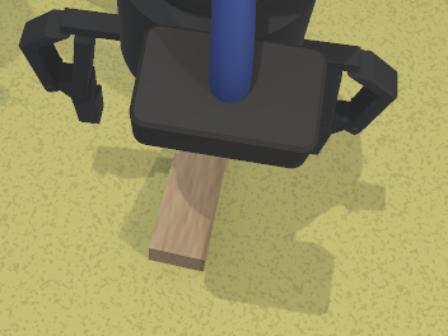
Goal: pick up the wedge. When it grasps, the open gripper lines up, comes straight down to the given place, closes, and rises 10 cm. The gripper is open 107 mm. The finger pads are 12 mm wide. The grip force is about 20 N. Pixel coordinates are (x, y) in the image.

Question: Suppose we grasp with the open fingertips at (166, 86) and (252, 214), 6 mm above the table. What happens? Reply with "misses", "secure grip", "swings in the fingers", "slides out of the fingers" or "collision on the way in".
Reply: slides out of the fingers
